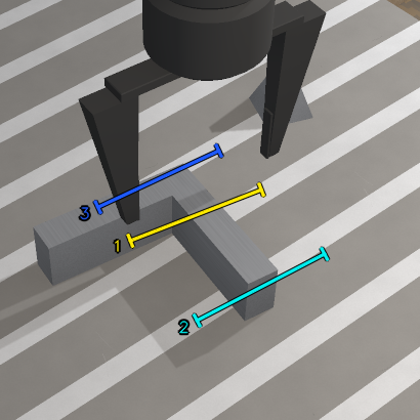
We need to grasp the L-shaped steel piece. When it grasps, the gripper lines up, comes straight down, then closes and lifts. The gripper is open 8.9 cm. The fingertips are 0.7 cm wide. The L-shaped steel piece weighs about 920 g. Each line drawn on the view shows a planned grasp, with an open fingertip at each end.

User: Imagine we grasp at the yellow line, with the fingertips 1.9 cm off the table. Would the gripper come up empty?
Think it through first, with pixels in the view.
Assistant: Open fingertips: (130, 240) and (261, 189)
Way in: clear.
The fingers overlap it by 1.3 cm from their tips.
Width at the pads: 1.9 cm
Once gripped, the pads press on it head-on.
Weight: about 920 g
Center of mass: (163, 235), 2.3 cm horizontally from the middle of where it's gripped
The pads can hold that.
Answer: No.
